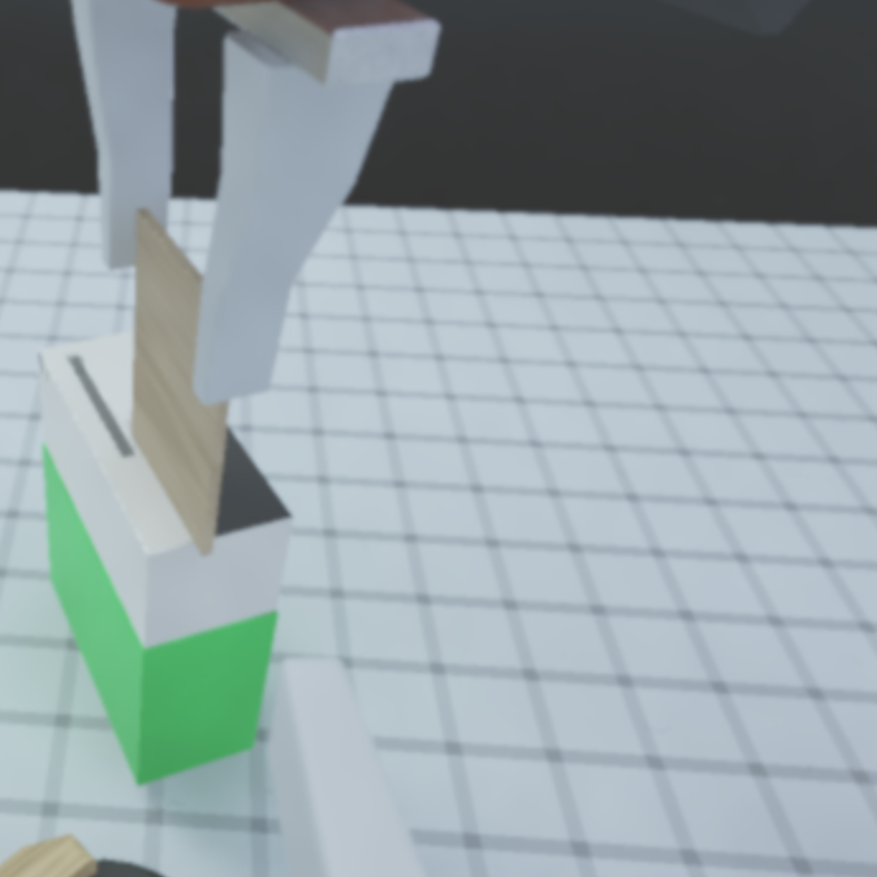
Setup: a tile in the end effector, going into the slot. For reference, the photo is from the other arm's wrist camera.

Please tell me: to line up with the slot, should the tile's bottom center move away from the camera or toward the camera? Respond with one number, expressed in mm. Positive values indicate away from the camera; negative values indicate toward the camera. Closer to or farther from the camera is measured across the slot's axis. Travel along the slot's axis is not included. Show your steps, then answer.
Bottom at [168, 490], slot at [99, 401]
Gap along the axis ≈ 0.4 mm
Pushed straight in, it lands at [168, 492]
Its miss has a component of 88.3 px toward the camera
Scale that way ≈ 2.79 px/mm
Offset = 88.3 / 2.79 = 31.6 mm
Answer: +31.6

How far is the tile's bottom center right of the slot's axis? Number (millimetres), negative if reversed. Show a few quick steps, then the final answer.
Bottom at [168, 490], slot at [99, 401]
Gap along the axis ≈ 0.4 mm
Pushed straight in, it lands at [168, 492]
Its miss has a component of 71.3 px right
Scale that way ≈ 4.33 px/mm
Offset = 71.3 / 4.33 = 16.5 mm
Answer: +16.5
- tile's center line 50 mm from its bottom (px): [181, 291]
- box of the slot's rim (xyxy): [66, 353, 136, 456]
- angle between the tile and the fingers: 1 degree
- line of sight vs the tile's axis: 47 degrees
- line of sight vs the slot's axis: 53 degrees
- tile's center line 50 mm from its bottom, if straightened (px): [180, 289]
